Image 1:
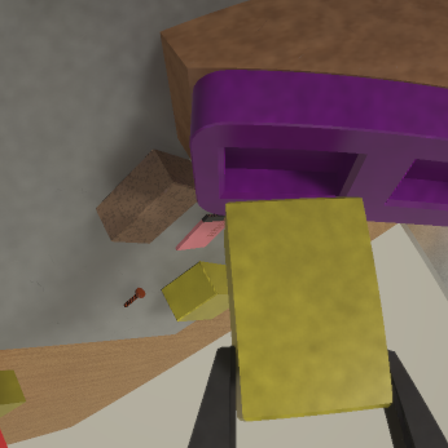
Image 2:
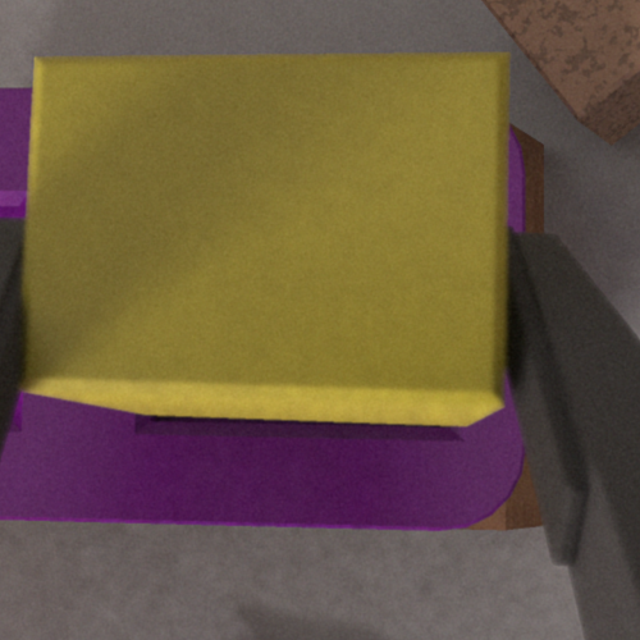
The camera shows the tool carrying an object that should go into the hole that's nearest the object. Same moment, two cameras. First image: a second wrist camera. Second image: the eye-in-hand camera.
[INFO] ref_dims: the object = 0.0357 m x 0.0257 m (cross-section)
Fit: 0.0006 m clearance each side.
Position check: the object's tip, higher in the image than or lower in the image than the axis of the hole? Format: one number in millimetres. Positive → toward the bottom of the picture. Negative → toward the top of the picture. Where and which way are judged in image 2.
0.4
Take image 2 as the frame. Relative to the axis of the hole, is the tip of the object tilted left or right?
Right
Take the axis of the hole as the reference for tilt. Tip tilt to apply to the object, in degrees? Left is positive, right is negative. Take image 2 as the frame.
+6°
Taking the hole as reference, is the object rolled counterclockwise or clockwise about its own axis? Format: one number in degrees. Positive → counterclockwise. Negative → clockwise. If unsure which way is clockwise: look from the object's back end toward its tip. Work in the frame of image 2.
-1
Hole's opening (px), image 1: [287, 177]
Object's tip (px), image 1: [288, 217]
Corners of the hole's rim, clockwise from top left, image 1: [224, 150], [360, 156], [339, 200], [224, 196]
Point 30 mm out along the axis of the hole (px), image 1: [290, 275]
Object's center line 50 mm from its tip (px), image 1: [308, 400]
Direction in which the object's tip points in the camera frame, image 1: [-0.06, -0.97, 0.25]
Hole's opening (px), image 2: [300, 314]
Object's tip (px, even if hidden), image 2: [307, 306]
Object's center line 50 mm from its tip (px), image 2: [263, 230]
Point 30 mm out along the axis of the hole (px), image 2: [309, 284]
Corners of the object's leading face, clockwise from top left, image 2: [163, 200], [462, 203], [458, 418], [155, 407]
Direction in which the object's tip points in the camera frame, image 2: [0.16, 0.11, 0.98]
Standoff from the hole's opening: 13.3 mm
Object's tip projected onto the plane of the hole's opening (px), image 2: [303, 318]
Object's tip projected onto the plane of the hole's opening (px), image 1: [286, 176]
